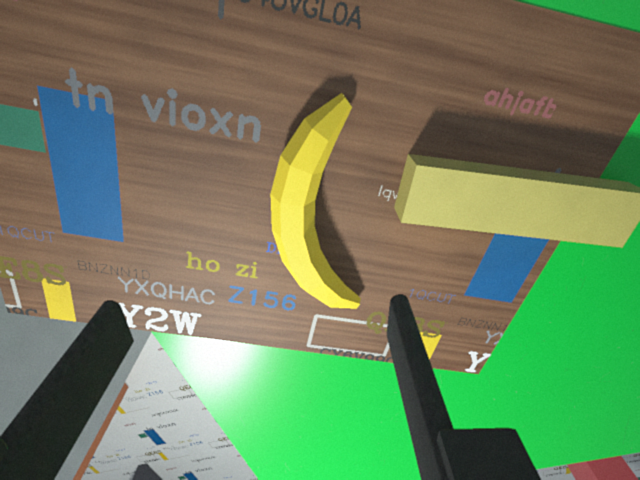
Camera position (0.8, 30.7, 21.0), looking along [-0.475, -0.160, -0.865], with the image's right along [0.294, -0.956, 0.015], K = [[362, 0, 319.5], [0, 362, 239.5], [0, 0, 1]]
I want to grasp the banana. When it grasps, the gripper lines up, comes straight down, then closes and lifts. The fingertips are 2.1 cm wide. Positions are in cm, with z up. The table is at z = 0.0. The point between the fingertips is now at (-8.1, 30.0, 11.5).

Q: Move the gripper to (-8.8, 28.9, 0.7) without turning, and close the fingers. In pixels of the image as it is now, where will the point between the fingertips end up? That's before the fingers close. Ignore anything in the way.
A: (297, 211)

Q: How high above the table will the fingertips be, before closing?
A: 0.7 cm

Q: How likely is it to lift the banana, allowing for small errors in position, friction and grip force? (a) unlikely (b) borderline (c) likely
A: c

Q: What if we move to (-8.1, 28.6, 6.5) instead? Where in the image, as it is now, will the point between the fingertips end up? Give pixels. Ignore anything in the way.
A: (302, 253)

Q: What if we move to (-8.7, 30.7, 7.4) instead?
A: (252, 262)

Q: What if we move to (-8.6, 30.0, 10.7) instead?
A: (258, 314)

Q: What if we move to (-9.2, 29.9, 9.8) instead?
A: (261, 311)
